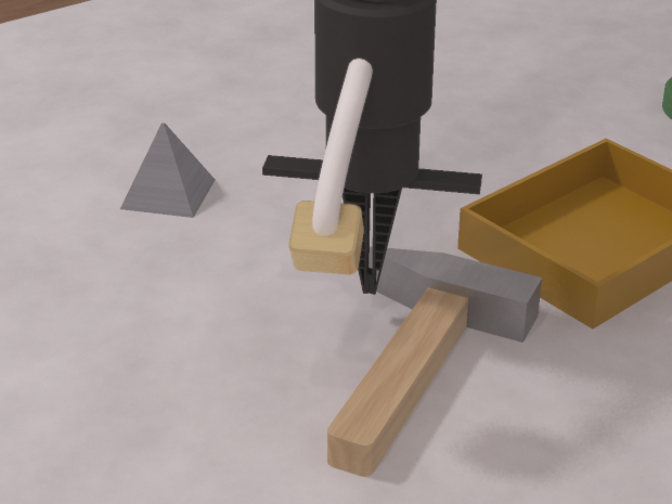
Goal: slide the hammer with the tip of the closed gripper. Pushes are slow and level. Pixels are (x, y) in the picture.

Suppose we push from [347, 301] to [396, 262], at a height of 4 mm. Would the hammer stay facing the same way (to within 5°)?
No.
